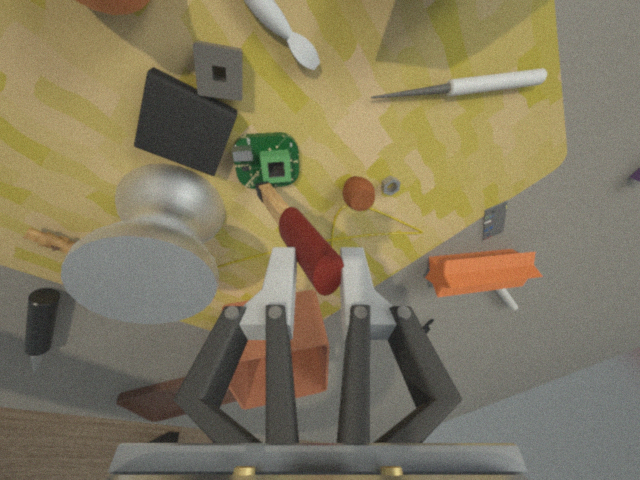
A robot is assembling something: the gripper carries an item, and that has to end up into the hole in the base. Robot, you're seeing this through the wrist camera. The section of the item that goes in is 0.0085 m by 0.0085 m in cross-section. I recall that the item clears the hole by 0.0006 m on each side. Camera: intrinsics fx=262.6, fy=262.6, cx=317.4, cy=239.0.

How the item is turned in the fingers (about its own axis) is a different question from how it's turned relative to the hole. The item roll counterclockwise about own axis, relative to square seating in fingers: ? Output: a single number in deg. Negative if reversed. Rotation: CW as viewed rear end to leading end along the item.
3
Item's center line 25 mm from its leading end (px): (274, 204)
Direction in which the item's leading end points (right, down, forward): [-0.45, -0.53, 0.72]
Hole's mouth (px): (276, 169)
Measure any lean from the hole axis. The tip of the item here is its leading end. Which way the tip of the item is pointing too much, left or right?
It points too much to the left.
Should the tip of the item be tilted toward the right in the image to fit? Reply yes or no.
yes
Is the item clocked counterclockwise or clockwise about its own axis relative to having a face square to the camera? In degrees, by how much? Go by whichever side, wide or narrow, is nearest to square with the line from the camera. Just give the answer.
24° clockwise
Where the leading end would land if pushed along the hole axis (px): (261, 185)
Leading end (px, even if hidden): (262, 188)
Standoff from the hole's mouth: 3.1 mm
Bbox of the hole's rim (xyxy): [267, 162, 284, 177]
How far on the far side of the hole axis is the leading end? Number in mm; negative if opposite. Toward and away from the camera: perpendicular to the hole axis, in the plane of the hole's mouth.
10.3
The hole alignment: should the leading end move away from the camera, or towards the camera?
Towards
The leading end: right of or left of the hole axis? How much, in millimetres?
10.6 mm left
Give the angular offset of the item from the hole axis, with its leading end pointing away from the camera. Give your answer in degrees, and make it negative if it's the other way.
5
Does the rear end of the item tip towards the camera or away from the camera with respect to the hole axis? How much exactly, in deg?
5° towards
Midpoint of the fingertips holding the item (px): (317, 257)
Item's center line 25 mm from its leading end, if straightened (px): (264, 209)
